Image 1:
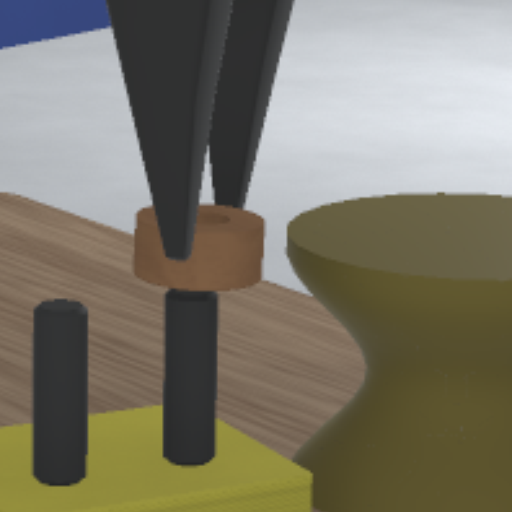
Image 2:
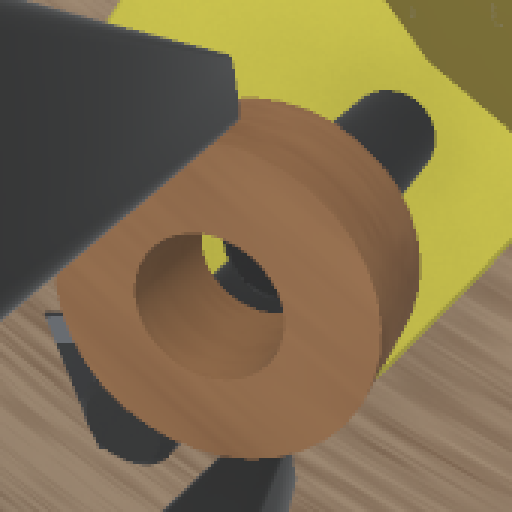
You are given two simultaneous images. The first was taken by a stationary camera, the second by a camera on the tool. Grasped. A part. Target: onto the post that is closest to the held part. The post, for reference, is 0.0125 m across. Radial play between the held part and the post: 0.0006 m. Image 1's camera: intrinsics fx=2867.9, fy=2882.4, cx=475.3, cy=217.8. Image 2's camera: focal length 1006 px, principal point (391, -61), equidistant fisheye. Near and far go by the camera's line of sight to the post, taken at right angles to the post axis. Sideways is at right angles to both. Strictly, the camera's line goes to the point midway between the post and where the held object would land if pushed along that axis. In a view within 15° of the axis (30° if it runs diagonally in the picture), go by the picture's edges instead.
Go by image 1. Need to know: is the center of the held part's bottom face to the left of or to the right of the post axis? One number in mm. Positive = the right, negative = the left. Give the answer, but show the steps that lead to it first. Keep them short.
Leading end at (197, 275), post at (191, 289)
Gap along the axis ≈ 3.1 mm
Pushed straight on, it lands at (197, 288)
Its miss has a component of 5.5 px to the right
Scale that way ≈ 4.31 px/mm
Offset = 5.5 / 4.31 = 1.3 mm
=> 1.3

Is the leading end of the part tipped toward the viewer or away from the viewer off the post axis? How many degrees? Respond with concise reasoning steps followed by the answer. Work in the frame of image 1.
If it were straight, the part would be seen about 76° from end-on
It's seen about 76° from end-on
Its rear end leans 76 - 76 = 0°
=> 0°

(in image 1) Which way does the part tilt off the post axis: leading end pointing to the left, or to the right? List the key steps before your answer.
Leading end at (197, 275)
10 mm back along its center line: (199, 233)
If it were straight, that would be at (198, 233)
The difference has a component of 1.6 px to the right
At about 4.32 px/mm, that's 1.6 / 4.32 = 0.4 mm
Its rear end leans asin(0.4 / 10) = 2° that way, so its leading end points to the left
=> left

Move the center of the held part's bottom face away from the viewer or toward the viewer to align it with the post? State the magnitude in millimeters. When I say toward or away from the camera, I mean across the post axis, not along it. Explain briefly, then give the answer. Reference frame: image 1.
Image 1: leading end at (197, 275), post at (191, 289)
Image 2: leading end at (266, 249), post at (274, 252)
Let g be the gap along the axis, d the offset away from image 1's camera, and s the offset to the right in image 1
s ≈ 1.3 mm
In image 1 it looks 3.4 mm out along the axis: 0.97 g + 0.25 d = 3.4
In image 2 it looks -0.7 mm across the axis (right is positive): -0.92 d + 0.4 s = -0.7
Solving: g = 3.2 mm, d = 1.3 mm
=> toward, 1.3 mm
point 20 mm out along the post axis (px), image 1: (193, 205)
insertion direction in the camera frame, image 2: [0.28, -0.11, 0.95]
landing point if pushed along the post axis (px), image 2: (279, 236)

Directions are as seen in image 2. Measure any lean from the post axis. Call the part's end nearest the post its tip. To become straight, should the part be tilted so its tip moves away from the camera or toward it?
It should be tilted so its tip moves toward the camera.

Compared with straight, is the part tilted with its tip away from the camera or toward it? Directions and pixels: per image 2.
It's tilted with its tip away from the camera.
